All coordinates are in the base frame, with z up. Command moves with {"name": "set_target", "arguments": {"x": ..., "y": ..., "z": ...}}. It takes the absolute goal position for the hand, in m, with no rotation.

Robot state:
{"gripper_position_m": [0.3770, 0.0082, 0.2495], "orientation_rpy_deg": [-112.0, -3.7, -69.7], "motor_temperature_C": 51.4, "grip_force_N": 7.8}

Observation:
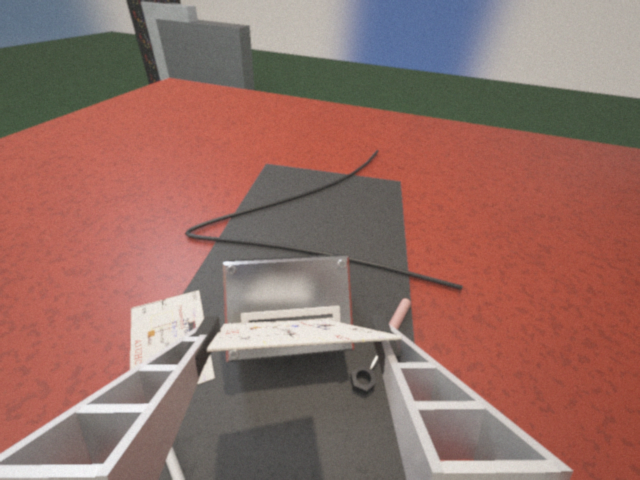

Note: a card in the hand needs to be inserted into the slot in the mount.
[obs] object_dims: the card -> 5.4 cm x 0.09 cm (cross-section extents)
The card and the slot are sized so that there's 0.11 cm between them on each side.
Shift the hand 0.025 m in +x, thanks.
{"name": "set_target", "arguments": {"x": 0.4020, "y": 0.0082, "z": 0.2495}}
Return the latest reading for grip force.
7.8 N
